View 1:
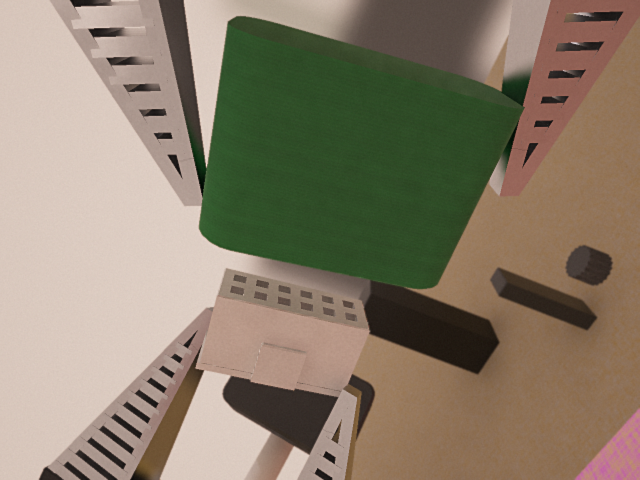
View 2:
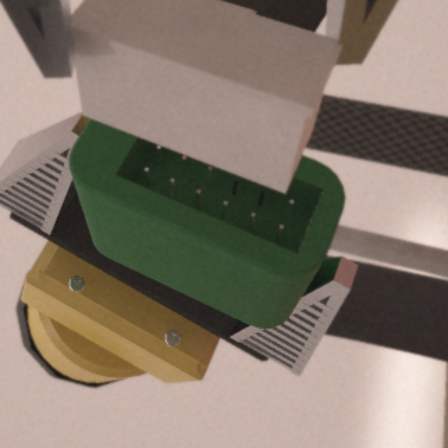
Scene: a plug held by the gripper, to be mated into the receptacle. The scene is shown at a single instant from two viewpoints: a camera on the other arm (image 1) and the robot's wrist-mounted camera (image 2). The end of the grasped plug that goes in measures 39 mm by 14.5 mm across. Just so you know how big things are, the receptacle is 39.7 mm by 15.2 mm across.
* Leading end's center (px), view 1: (295, 297)
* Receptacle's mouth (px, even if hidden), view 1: (336, 242)
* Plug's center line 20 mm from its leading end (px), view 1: (275, 358)
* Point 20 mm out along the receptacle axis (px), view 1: (315, 305)
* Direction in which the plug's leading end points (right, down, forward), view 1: [0.29, -0.88, -0.37]
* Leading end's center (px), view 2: (195, 124)
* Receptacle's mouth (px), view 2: (218, 181)
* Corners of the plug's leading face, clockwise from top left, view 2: (120, 65), (311, 132), (285, 194), (82, 116)
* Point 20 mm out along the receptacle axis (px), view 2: (224, 132)
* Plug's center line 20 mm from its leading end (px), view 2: (200, 44)
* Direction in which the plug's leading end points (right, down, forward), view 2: [0.02, 0.64, 0.77]
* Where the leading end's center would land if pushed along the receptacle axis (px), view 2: (193, 171)
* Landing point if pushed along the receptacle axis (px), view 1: (313, 237)

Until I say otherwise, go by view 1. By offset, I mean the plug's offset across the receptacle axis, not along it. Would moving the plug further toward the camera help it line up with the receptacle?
No

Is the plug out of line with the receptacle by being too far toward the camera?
Yes

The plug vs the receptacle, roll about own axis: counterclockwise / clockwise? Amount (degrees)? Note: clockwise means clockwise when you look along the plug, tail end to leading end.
0 degrees

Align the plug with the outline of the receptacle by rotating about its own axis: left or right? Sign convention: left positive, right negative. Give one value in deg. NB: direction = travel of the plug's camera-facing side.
0

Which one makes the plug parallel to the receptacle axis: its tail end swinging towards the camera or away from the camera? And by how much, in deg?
Away, 8 degrees

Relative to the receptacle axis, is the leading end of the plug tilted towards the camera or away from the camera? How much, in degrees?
Away, 8 degrees

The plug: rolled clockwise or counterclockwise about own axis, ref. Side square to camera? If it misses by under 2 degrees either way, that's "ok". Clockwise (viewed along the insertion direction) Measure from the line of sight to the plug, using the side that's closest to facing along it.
Clockwise

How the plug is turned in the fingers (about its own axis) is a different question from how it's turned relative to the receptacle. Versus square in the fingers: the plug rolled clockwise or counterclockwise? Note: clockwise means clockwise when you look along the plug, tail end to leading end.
Clockwise

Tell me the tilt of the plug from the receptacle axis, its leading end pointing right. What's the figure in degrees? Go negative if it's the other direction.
1

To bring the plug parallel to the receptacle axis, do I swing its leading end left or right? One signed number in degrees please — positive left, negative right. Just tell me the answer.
1

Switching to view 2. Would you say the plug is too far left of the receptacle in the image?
Yes
